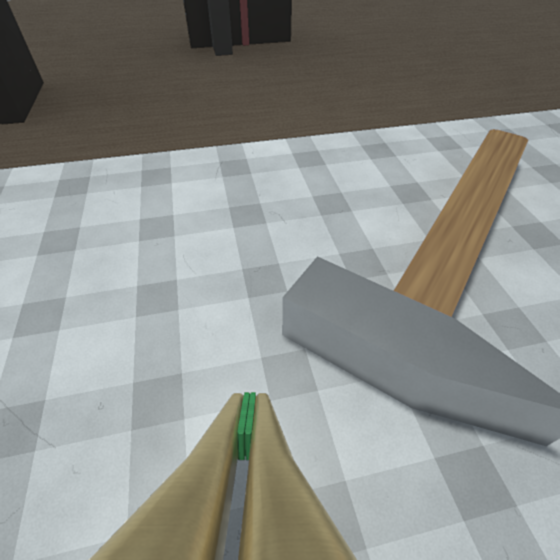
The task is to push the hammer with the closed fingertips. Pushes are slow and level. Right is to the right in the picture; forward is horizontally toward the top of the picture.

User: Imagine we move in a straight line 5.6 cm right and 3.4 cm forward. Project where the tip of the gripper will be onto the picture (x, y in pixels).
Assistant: [384, 327]

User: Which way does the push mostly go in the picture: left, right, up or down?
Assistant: right

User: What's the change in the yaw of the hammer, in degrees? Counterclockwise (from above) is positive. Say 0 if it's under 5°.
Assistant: 0

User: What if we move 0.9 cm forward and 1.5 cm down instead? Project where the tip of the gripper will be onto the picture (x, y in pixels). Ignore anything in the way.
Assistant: [253, 396]
